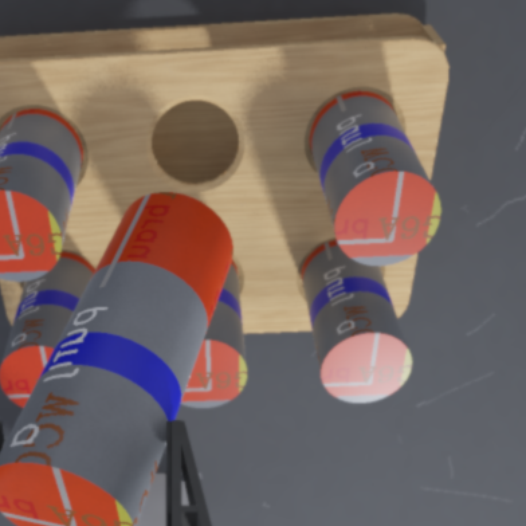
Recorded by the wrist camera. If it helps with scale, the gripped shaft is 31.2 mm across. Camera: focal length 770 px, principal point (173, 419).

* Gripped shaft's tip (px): (176, 242)
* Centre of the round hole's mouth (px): (195, 146)
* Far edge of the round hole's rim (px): (195, 187)
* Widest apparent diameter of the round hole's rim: 88 px
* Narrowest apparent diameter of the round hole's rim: 85 px
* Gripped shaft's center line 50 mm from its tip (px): (116, 378)
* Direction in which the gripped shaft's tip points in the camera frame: [0.27, -0.76, 0.59]
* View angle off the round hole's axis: 23°
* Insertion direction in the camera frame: [0.01, -0.68, 0.74]
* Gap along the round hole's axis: 89.5 mm
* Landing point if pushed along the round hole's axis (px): (178, 113)
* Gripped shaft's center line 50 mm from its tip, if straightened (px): (174, 358)
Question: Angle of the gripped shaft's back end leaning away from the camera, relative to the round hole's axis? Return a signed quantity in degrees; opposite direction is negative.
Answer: 9
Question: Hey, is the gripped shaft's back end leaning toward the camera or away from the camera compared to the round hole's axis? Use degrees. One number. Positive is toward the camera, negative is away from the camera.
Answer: -9
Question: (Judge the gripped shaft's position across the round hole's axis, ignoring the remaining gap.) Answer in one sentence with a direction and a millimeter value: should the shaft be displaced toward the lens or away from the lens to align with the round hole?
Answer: It should be displaced 11.9 mm away from the lens.
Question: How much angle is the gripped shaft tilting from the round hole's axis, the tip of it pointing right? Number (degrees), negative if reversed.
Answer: 15
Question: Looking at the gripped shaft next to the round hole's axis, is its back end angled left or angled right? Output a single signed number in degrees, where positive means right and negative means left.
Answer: -15
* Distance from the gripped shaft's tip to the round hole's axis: 13.3 mm
